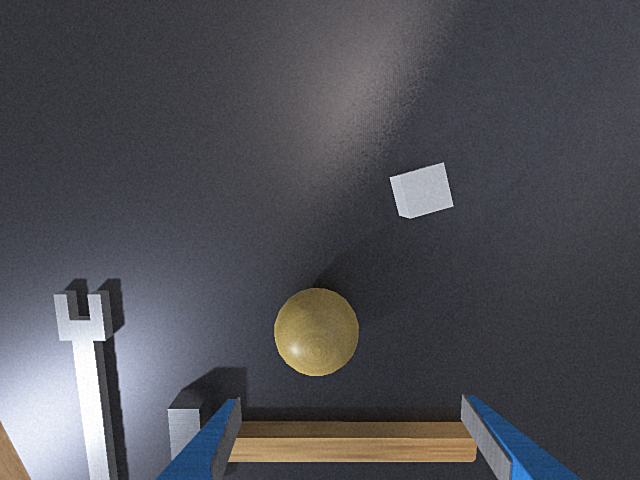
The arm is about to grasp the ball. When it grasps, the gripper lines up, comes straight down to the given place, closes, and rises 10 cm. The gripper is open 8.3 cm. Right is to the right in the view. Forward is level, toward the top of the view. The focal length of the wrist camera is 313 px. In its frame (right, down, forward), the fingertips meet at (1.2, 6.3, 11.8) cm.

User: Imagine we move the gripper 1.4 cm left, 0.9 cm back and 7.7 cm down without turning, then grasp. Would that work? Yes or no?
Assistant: Yes

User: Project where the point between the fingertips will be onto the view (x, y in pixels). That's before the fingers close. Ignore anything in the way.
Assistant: (316, 337)
